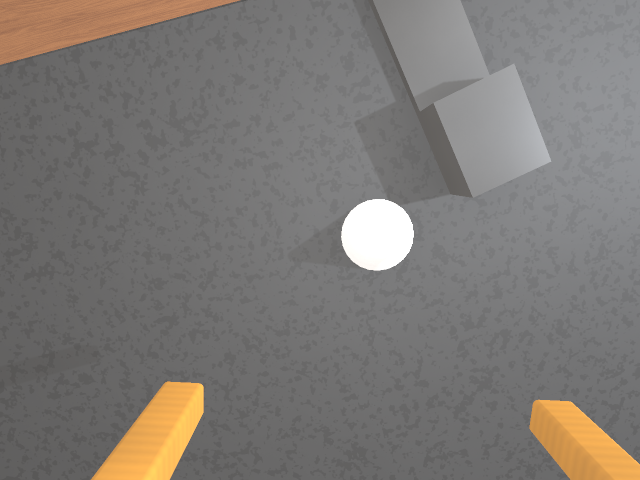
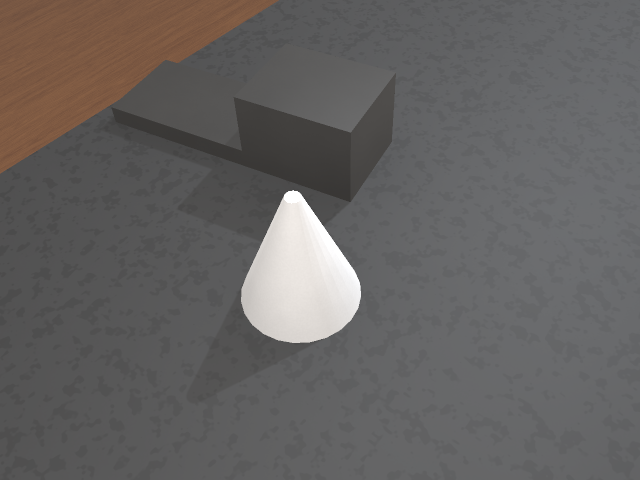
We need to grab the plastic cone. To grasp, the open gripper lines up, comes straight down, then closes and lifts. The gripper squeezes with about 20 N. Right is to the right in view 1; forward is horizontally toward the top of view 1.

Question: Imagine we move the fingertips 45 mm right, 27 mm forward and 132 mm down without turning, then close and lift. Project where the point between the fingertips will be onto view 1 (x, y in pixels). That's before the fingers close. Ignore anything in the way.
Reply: (421, 232)

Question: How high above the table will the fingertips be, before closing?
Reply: 47 mm

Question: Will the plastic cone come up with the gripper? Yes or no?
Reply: No
